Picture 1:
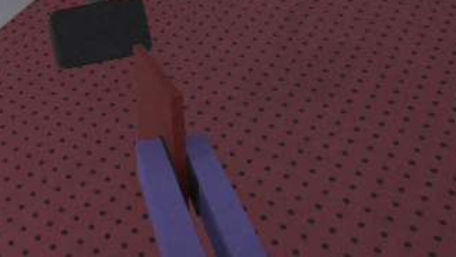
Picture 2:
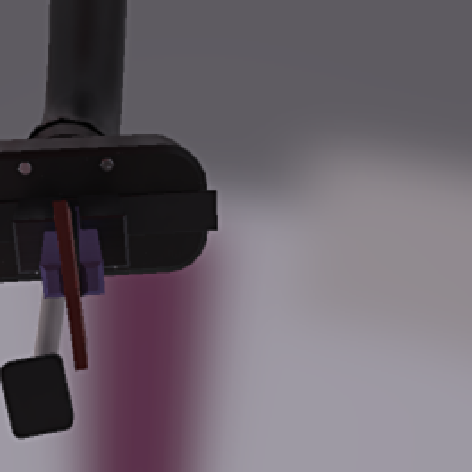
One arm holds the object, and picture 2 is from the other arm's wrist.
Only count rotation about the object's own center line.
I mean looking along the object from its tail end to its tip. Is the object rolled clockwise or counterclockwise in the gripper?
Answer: Clockwise

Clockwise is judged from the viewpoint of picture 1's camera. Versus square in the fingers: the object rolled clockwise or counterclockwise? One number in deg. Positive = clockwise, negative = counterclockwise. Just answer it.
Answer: 2.2

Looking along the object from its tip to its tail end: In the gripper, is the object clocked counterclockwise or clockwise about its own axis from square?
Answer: Counterclockwise
